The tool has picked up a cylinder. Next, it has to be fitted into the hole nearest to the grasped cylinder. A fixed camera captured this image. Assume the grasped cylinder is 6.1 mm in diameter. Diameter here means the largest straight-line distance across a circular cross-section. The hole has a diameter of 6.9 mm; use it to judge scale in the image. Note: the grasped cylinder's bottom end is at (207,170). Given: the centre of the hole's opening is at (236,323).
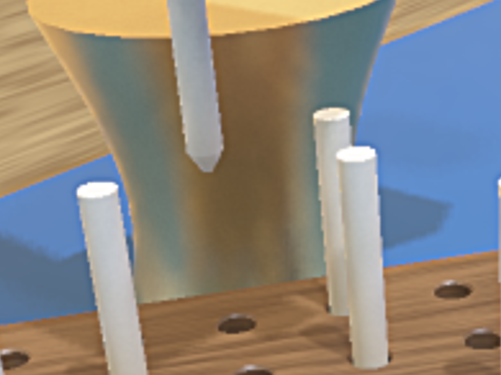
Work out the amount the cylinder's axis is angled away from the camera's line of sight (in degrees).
69.4
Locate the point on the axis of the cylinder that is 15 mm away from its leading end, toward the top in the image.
(196,84)
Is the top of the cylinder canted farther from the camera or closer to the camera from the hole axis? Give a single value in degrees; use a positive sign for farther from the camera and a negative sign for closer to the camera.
0.0
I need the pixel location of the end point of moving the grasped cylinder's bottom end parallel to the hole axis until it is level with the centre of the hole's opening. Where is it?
(227,328)
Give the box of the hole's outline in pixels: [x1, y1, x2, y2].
[218, 314, 255, 332]
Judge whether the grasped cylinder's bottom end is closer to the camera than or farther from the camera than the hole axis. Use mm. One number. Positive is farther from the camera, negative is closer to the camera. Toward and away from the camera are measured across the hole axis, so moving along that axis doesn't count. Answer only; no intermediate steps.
-1.5
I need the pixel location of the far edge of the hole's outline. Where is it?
(235,314)
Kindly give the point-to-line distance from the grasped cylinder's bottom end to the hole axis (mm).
2.3
